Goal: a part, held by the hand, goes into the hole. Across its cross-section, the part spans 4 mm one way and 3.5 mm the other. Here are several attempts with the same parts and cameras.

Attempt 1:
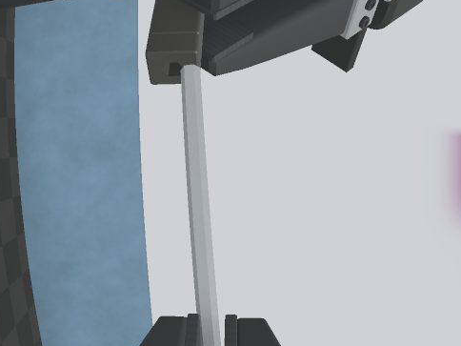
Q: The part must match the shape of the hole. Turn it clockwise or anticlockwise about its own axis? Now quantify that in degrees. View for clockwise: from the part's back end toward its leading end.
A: clockwise, 6°
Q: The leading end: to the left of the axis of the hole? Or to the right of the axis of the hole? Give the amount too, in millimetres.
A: right, 4 mm
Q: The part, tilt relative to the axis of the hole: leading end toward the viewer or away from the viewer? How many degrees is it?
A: toward, 16°
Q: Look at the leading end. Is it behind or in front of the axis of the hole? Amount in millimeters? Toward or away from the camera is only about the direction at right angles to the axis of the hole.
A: in front, 3 mm
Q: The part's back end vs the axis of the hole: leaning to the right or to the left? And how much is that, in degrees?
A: right, 7°
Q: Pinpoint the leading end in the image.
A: [190, 68]
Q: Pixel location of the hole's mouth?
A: [172, 69]

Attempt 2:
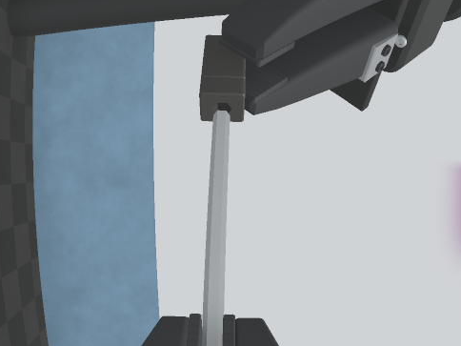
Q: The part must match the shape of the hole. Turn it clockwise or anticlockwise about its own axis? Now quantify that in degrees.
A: 0°
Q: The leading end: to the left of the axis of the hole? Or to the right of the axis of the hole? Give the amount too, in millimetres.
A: 0 mm
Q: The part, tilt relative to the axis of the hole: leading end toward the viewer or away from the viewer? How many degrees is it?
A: 0°
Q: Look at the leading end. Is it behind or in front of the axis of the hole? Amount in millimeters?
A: 0 mm
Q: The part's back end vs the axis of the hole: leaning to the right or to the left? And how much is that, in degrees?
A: 0°
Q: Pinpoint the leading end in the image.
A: [221, 114]
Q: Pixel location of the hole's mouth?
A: [222, 108]

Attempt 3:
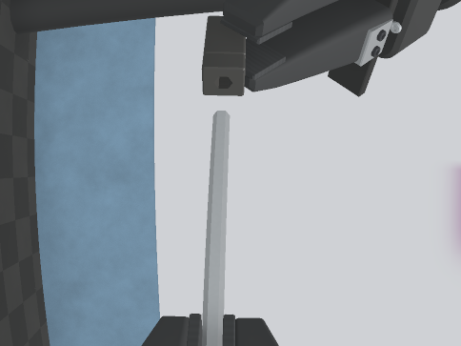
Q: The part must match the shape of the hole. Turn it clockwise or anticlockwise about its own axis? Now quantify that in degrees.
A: 0°
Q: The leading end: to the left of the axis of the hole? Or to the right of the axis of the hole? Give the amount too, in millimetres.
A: 0 mm
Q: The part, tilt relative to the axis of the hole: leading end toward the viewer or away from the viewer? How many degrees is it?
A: 0°
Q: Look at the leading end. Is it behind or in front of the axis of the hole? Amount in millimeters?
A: 0 mm
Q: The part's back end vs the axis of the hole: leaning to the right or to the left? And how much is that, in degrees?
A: 0°
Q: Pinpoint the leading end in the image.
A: [221, 114]
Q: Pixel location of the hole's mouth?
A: [223, 82]

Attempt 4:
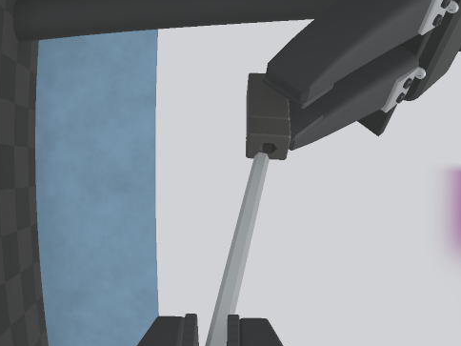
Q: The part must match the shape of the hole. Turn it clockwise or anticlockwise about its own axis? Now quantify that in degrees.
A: anticlockwise, 1°
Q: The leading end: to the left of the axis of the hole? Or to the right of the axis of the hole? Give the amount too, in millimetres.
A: left, 2 mm
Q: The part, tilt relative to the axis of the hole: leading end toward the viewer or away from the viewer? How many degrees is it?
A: away, 16°
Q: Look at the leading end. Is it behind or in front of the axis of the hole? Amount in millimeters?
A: behind, 3 mm
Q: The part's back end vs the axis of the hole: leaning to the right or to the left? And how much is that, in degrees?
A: left, 9°
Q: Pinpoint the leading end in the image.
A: [262, 157]
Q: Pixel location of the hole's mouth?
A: [267, 148]

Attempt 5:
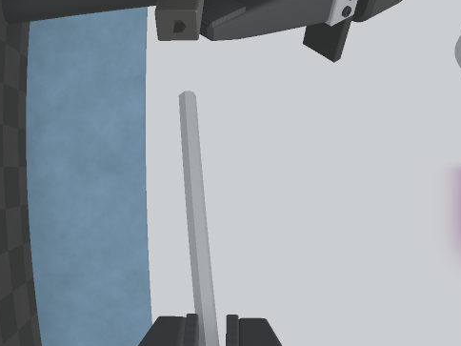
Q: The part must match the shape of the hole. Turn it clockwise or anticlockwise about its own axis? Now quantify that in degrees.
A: anticlockwise, 15°
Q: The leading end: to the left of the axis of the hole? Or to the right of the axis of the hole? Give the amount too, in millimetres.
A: right, 5 mm
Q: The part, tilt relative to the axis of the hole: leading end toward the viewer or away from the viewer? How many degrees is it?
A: toward, 7°
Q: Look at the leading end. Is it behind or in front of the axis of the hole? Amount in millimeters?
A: behind, 2 mm
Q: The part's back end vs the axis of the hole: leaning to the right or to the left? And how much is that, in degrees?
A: right, 9°
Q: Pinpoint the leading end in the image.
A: [187, 95]
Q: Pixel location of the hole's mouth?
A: [176, 26]
